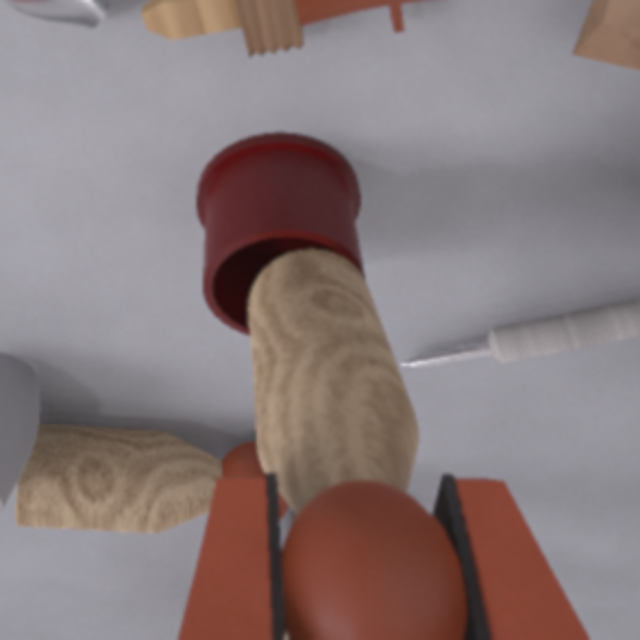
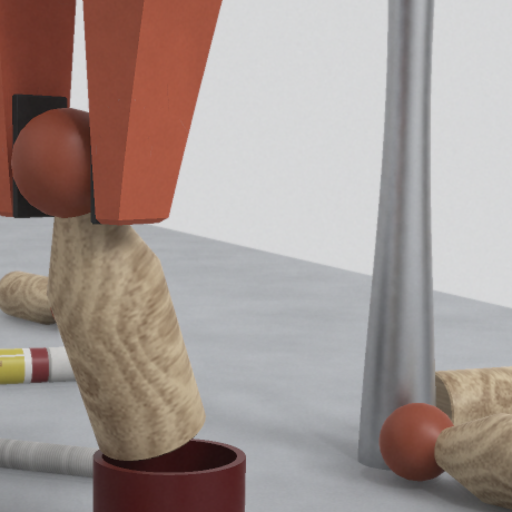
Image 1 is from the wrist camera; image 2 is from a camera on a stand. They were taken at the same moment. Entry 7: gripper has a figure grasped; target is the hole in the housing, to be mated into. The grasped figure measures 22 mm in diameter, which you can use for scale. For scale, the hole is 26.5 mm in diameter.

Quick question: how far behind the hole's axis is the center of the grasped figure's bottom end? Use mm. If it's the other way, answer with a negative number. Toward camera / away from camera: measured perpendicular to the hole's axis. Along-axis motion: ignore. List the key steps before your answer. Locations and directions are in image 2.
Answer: Image 2: leading end at [152, 431], hole at [169, 455]
Image 1: leading end at [310, 307], hole at [283, 288]
Let g be the gap along the axis, d the offset away from image 2's camera, and s the offset to the right in image 2
s ≈ -3.4 mm
In image 2 it looks 4.8 mm out along the axis: 0.97 g + 0.24 d = 4.8
In image 1 it looks 4.4 mm across the axis (right is positive): 0.61 d - 0.79 s = 4.4
Solving: g = 4.3 mm, d = 2.8 mm
Answer: +2.8

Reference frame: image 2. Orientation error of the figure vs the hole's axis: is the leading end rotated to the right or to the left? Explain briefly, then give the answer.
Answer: Leading end at [152, 431]
50 mm back along its center line: [78, 200]
If it were straight, that would be at [154, 177]
The difference has a component of 72.9 px to the left
At about 5.37 px/mm, that's 72.9 / 5.37 = 13.6 mm
Its tail end leans asin(13.6 / 50) = 16° that way, so its leading end points to the right
Answer: Right

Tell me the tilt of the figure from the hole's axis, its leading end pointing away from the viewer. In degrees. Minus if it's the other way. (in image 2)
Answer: +17

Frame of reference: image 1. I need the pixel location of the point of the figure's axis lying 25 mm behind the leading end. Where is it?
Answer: [329, 396]

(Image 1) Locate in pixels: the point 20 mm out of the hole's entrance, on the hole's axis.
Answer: [290, 391]

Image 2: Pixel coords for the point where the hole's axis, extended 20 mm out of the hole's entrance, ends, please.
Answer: [170, 354]

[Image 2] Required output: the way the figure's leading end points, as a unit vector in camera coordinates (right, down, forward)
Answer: [0.23, 0.88, 0.41]

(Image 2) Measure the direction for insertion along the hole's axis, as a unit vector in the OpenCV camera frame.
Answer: [-0.02, 0.99, 0.12]

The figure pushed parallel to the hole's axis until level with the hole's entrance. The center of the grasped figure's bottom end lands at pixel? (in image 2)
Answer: [152, 451]

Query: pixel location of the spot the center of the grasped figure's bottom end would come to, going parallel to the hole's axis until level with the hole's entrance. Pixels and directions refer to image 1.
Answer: [308, 287]

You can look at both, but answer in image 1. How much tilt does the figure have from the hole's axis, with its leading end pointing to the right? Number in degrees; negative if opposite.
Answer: -3

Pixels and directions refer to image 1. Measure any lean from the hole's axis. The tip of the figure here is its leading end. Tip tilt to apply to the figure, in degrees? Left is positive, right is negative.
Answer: -3°
